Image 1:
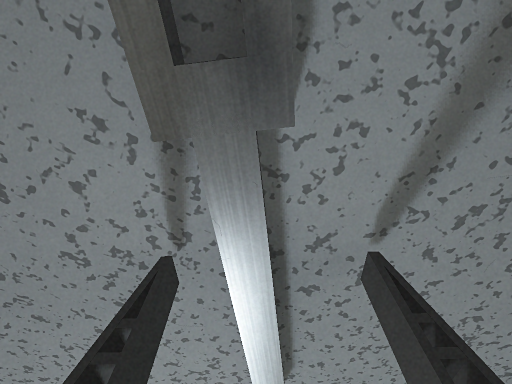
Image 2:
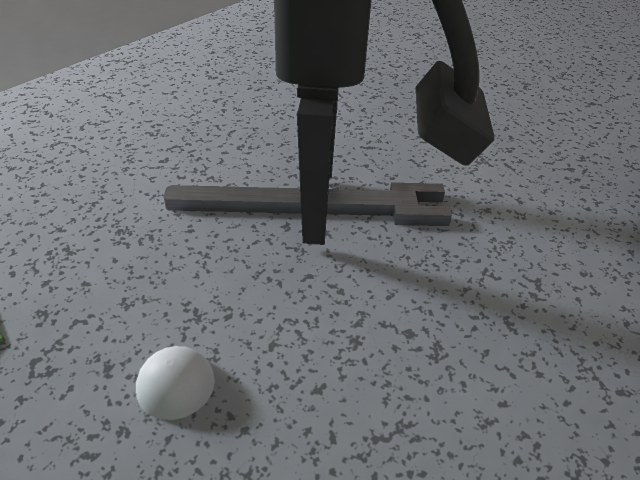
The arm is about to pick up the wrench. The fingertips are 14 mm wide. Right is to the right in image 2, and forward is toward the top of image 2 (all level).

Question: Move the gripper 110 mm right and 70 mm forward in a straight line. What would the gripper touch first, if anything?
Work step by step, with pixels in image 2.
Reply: Path of the gripper's tip: (318, 206) to (456, 155)
Height above the table: 6 mm to 6 mm
After 58 mm, a finger hits the wrench at (395, 208).
Answer: The wrench
